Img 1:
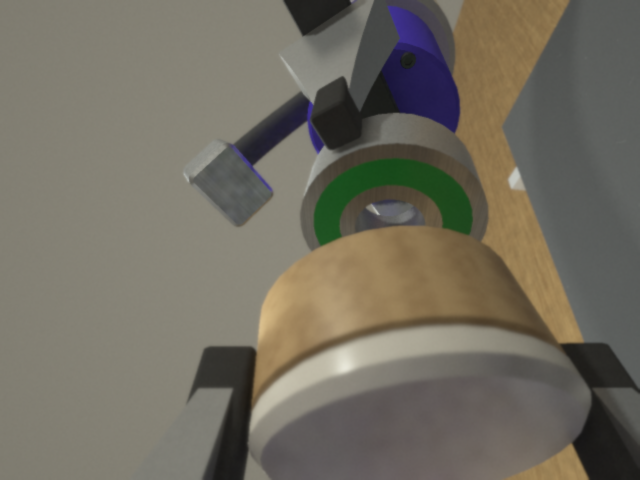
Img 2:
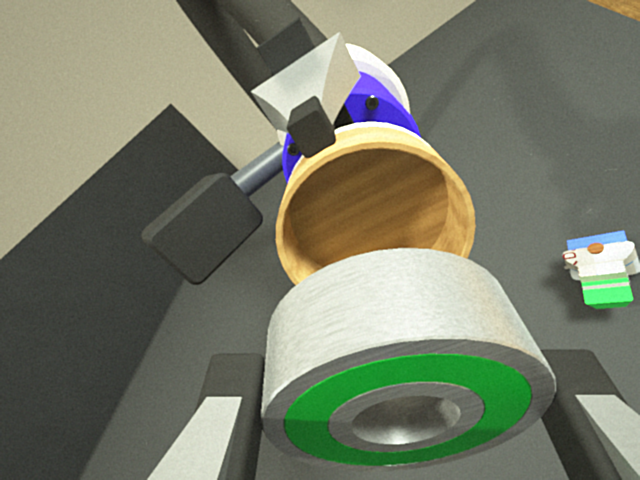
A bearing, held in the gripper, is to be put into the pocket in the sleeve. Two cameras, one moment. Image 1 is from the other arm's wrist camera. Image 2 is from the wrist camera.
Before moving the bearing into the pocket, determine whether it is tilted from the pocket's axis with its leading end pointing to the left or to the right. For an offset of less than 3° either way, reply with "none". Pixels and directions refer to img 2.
none

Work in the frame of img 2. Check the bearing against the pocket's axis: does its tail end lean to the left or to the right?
right

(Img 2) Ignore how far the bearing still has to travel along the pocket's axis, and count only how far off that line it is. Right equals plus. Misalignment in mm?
-1.5 mm

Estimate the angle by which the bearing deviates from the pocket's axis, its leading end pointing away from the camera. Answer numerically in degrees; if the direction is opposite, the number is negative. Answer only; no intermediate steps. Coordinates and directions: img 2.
-11

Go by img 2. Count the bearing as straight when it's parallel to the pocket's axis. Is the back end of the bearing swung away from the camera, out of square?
Yes

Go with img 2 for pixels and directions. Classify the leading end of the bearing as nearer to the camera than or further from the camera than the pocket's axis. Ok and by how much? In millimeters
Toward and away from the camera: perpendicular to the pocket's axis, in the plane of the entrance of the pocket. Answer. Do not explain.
further, 6.9 mm

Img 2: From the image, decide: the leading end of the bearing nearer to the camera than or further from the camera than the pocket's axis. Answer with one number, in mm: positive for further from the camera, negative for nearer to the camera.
6.9

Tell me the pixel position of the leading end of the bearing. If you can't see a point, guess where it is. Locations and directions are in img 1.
(389, 227)

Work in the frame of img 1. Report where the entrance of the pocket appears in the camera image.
(385, 323)

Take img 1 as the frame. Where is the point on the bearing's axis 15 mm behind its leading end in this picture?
(389, 194)

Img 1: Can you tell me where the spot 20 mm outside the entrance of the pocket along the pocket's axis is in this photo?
(369, 256)

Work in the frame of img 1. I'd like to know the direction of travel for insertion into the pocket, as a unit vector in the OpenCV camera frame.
[0.06, 0.64, -0.76]

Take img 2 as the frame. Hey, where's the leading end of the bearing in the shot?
(385, 336)

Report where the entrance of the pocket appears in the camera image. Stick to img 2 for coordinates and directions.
(373, 240)

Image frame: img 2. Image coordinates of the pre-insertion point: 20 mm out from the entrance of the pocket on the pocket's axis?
(383, 288)

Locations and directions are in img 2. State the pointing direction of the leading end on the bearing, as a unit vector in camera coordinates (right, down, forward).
[-0.05, -0.63, 0.77]

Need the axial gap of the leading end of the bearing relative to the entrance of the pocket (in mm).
26.4 mm

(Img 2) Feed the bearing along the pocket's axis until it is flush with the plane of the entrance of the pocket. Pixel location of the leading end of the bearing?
(372, 264)

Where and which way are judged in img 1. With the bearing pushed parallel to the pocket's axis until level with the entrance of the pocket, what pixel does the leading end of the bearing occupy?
(417, 310)
